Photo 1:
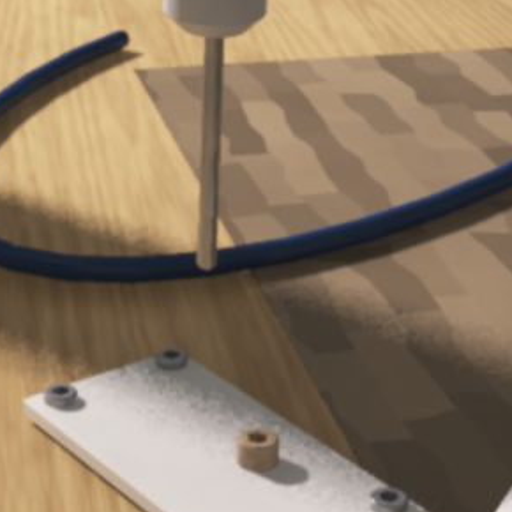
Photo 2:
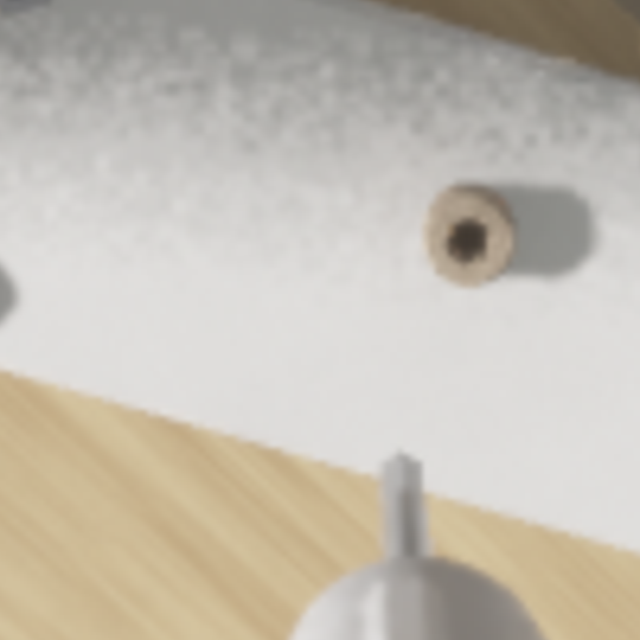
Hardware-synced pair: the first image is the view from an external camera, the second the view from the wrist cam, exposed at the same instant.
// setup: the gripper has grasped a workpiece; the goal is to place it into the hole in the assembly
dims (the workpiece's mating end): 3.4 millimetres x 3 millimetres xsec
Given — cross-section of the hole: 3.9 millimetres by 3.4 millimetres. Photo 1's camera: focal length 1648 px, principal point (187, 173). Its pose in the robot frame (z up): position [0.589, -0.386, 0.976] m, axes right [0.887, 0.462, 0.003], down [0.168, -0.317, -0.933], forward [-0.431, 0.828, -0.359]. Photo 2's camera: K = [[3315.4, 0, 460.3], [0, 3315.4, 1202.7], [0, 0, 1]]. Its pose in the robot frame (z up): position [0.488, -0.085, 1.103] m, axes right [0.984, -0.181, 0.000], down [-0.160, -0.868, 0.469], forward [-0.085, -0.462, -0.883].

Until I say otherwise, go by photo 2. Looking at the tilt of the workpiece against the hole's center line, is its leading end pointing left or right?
left

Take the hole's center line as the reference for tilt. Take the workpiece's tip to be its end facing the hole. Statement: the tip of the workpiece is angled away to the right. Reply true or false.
false

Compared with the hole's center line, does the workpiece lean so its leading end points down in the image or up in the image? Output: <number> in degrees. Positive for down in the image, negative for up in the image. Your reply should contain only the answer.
-1

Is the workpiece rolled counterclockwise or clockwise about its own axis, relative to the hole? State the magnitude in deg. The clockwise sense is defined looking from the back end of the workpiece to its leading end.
Unclear from this view: probably between 6° clockwise and 25° counterclockwise. I'd look again from closer, or from another side.

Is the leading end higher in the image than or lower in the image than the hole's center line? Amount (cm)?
0.93 cm lower

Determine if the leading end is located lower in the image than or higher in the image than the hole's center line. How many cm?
0.93 cm lower
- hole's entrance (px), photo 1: (258, 437)
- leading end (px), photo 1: (206, 265)
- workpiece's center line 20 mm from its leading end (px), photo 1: (210, 159)
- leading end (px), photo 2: (400, 472)
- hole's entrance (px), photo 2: (469, 241)
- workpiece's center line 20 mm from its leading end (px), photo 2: (407, 555)
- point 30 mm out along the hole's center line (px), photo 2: (470, 326)
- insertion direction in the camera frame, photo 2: [0.00, -0.47, 0.88]
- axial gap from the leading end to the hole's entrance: 3.65 cm
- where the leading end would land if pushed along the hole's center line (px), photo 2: (407, 354)
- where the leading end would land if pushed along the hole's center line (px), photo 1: (205, 448)
